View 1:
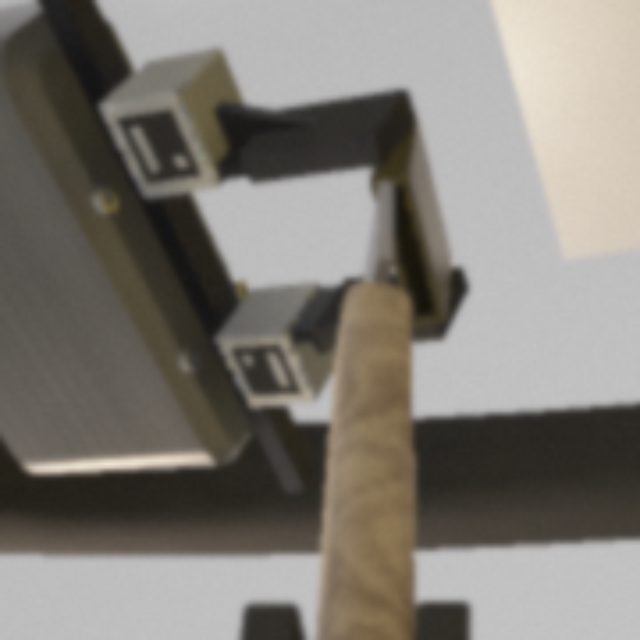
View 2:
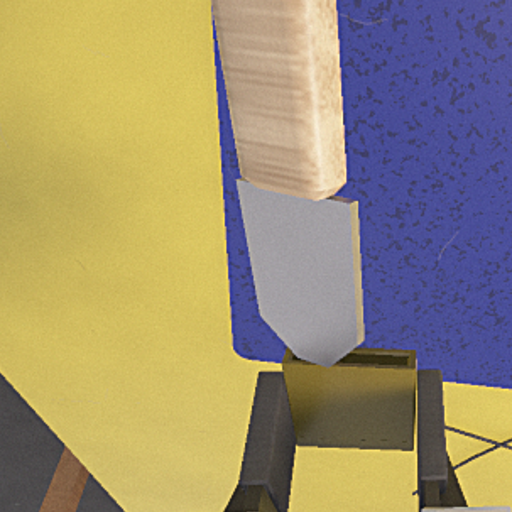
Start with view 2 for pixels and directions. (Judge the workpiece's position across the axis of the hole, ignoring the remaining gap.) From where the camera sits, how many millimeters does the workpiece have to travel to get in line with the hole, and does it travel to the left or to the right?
7.5 mm, to the right

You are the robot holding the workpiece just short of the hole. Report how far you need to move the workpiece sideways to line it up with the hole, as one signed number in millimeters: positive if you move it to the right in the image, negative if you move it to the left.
+7.5 mm

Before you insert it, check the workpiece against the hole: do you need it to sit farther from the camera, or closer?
Farther

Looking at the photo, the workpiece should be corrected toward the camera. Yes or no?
No

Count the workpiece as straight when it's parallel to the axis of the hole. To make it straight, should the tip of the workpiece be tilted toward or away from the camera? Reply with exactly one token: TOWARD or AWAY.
AWAY

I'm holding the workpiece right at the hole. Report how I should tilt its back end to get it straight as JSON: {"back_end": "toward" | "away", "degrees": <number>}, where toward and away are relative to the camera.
{"back_end": "toward", "degrees": 4.1}

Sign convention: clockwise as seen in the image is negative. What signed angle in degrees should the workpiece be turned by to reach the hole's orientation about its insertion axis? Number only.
25.1
